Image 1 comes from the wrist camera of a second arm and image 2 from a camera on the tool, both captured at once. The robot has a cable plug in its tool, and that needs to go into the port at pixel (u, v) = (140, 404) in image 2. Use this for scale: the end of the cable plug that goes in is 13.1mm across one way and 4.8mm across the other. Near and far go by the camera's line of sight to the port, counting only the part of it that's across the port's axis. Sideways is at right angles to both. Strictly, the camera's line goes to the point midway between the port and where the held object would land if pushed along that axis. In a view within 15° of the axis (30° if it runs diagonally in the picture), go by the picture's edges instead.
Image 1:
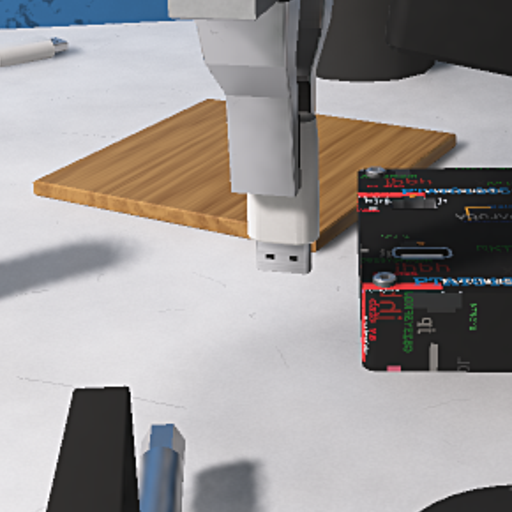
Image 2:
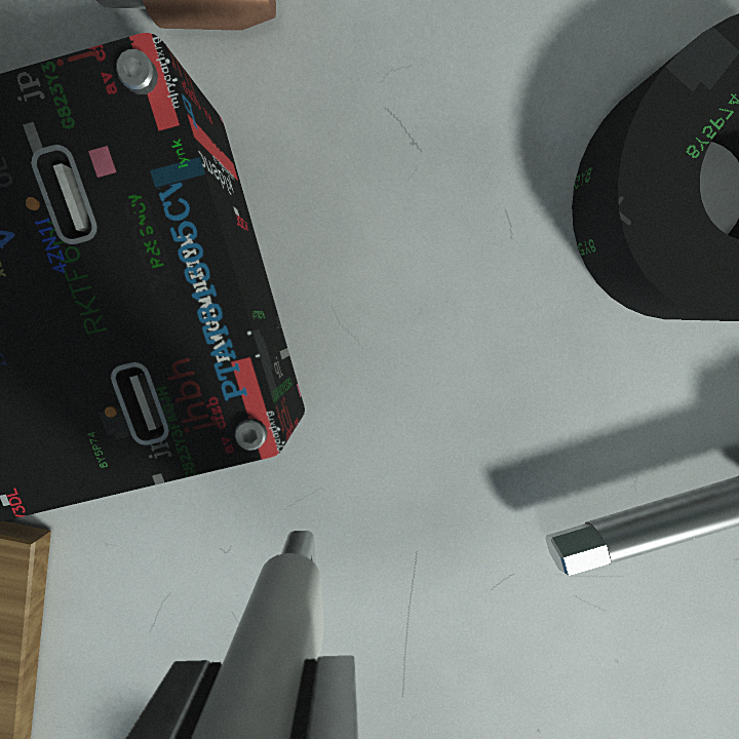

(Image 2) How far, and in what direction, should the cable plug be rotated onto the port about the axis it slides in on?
11.8 degrees counterclockwise
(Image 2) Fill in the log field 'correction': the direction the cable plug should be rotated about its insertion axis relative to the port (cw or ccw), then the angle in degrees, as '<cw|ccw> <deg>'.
ccw 11.8
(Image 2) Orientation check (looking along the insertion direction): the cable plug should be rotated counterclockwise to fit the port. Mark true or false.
True
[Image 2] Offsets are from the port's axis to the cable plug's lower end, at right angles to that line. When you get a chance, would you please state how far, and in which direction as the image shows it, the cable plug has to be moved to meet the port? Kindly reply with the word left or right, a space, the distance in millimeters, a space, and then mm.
left 41 mm
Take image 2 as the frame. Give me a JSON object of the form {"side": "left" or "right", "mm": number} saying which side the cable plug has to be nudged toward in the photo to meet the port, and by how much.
{"side": "left", "mm": 41}
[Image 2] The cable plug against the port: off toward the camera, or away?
away
